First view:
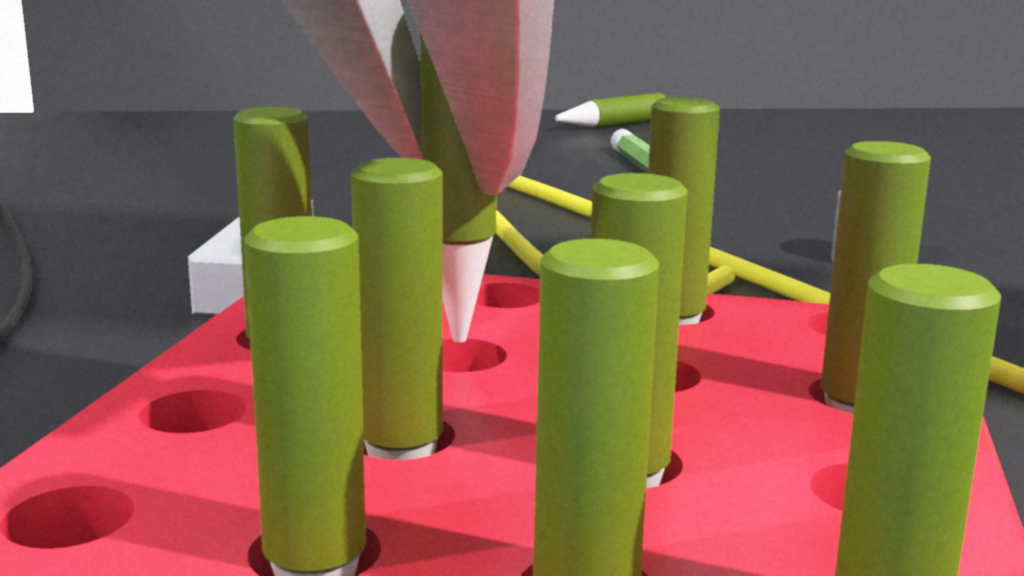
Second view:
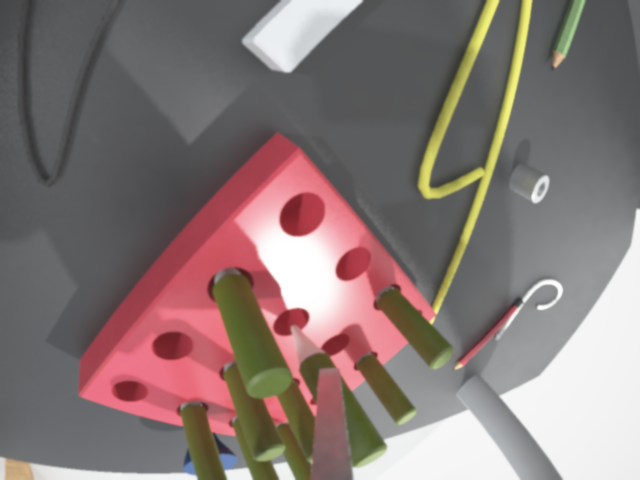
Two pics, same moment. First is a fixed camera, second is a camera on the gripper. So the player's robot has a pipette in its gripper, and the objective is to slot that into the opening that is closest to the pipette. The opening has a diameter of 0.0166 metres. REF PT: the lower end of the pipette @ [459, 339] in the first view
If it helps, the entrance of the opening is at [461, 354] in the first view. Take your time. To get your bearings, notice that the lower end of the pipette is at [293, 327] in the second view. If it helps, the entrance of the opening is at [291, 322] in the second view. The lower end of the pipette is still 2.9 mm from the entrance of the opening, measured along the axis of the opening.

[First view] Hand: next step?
It's lined up and straight, so push it straight in.
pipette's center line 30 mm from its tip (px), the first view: [459, 175]
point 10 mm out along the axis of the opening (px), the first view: [461, 302]
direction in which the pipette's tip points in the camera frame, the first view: [-0.01, 0.95, 0.32]
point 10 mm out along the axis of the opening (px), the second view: [301, 339]
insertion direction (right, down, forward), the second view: [-0.43, -0.51, 0.75]
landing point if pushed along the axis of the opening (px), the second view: [291, 322]
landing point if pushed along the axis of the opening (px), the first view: [459, 354]
